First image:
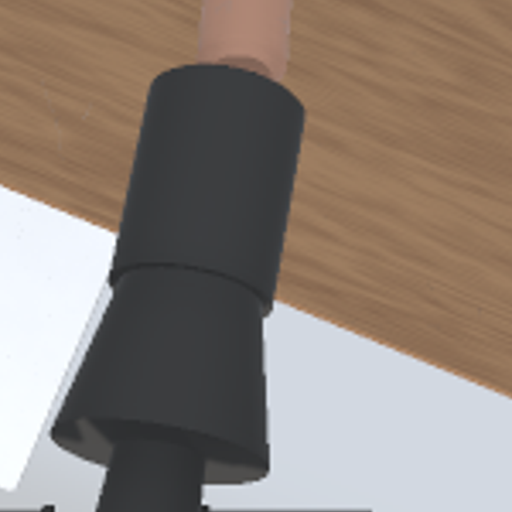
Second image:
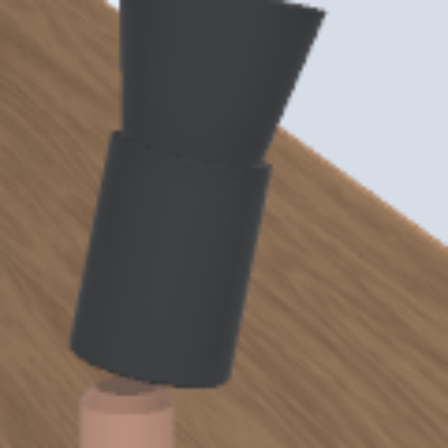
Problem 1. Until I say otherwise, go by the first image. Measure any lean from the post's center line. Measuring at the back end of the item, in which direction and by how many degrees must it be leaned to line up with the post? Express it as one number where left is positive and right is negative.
-5°
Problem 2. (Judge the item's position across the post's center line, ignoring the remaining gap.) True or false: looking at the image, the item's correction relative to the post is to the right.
True
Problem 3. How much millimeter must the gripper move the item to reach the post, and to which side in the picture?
0.9 mm to the right
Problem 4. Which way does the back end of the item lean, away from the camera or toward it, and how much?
Away from the camera, 10 degrees.
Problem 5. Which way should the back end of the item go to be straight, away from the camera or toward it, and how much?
Toward the camera, 10 degrees.
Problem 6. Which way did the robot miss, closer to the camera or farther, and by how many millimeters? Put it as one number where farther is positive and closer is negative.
+1.5 mm
